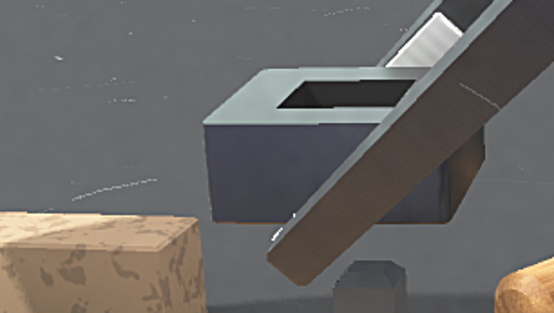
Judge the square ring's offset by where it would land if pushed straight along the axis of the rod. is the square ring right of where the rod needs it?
no
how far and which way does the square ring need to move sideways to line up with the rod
1.2 mm right
